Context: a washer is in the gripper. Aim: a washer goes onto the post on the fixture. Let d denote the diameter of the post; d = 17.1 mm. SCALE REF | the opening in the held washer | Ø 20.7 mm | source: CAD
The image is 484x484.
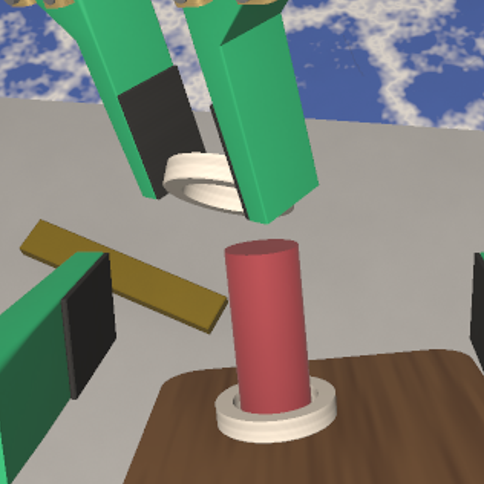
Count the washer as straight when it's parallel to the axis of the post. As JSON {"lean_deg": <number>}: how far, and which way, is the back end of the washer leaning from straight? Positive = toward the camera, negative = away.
{"lean_deg": -23}
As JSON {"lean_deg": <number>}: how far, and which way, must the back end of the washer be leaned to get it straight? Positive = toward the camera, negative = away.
{"lean_deg": 23}
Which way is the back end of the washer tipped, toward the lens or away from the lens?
Away from the lens
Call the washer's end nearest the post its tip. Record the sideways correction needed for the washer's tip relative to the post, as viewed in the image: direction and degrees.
Right, 16°
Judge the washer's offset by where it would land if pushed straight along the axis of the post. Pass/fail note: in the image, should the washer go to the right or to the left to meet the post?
To the right
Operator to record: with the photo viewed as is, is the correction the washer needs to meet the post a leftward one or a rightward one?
Rightward
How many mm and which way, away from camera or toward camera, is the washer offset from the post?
5.3 mm toward the camera.
